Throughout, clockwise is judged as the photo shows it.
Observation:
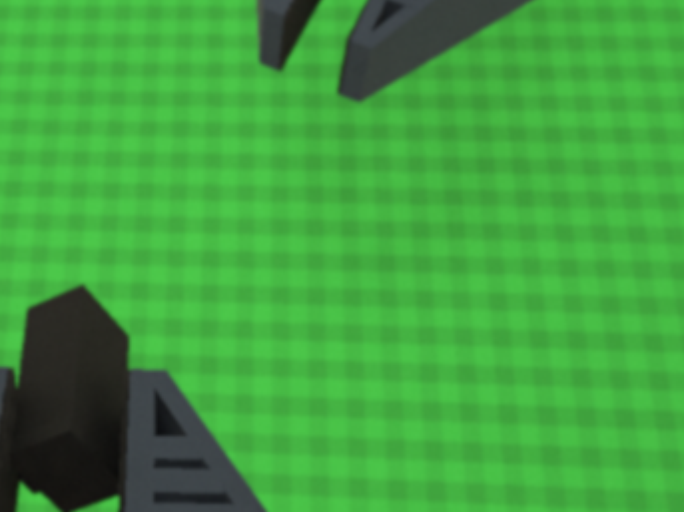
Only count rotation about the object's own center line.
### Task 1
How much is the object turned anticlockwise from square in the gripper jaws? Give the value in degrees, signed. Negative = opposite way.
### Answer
32
